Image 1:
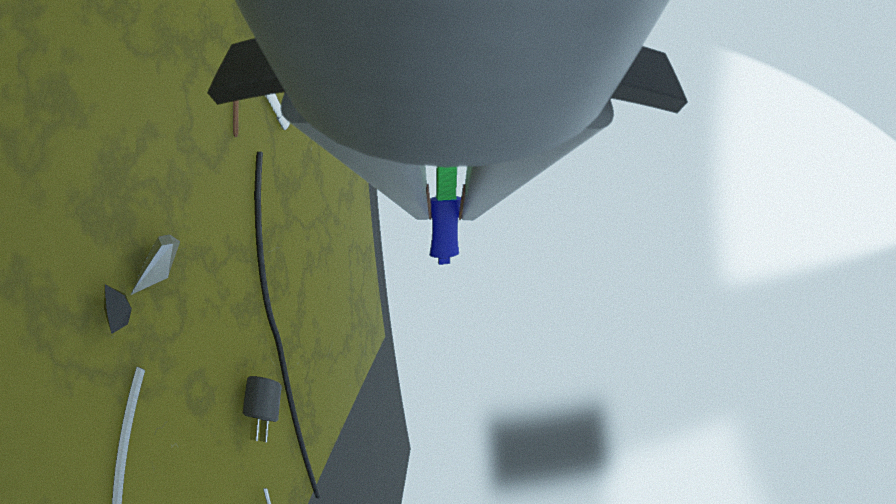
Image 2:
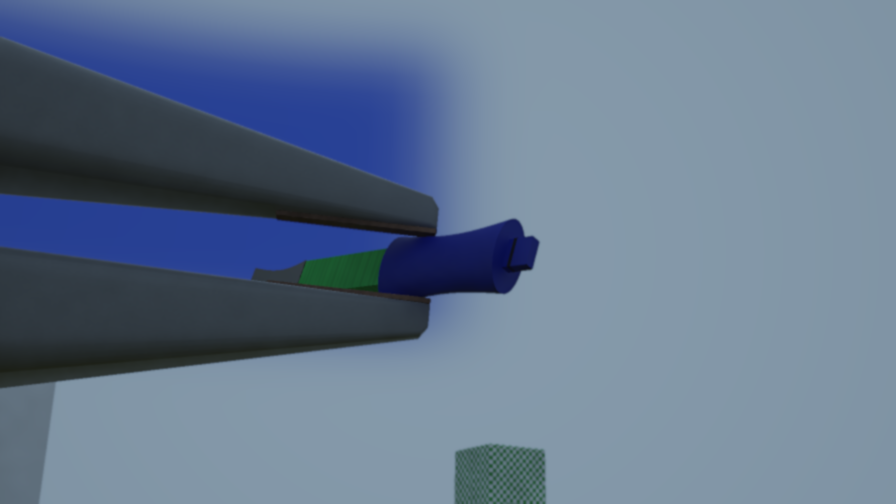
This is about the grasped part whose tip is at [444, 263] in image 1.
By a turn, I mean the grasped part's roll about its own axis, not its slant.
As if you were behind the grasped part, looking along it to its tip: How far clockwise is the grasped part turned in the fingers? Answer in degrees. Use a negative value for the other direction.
-15
